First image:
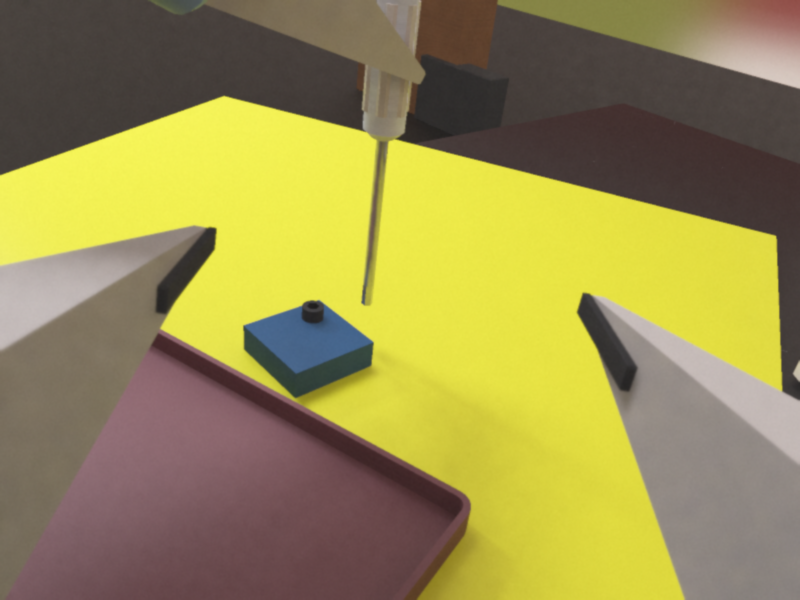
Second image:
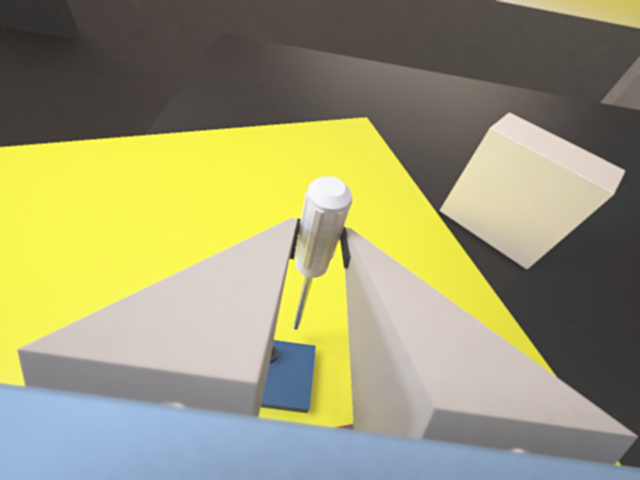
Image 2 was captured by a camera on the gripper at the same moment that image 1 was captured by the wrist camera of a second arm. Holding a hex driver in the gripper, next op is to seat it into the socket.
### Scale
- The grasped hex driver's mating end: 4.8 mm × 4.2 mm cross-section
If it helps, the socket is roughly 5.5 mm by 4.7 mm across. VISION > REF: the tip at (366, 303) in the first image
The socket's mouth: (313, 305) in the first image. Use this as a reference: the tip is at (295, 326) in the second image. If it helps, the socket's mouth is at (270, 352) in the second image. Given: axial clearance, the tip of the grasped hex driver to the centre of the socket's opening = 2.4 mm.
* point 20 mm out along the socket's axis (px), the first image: (315, 264)
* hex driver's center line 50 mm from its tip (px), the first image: (377, 196)
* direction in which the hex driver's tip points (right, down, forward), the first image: [-0.11, 0.83, 0.55]
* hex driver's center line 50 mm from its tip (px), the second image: (305, 291)
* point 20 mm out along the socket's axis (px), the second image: (270, 340)
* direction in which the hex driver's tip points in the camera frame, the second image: [-0.16, 0.59, 0.79]
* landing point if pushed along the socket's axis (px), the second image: (295, 328)
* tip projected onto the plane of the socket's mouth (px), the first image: (366, 308)

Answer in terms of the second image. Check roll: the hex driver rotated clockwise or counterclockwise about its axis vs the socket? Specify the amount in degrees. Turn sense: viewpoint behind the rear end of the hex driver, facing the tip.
0 deg

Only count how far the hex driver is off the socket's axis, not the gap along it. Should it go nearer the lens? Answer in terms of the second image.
Yes

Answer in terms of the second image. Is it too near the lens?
No

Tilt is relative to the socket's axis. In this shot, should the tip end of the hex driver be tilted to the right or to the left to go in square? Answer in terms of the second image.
It should be tilted to the right.

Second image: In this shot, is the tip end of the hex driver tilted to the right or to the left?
It's tilted to the left.

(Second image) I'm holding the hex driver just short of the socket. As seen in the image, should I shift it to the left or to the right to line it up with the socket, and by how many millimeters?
To the left, 14 mm

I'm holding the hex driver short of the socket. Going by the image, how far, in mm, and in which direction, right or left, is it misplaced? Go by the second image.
14 mm, right

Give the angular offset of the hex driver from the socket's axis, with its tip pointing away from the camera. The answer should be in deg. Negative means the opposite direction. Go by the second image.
+1
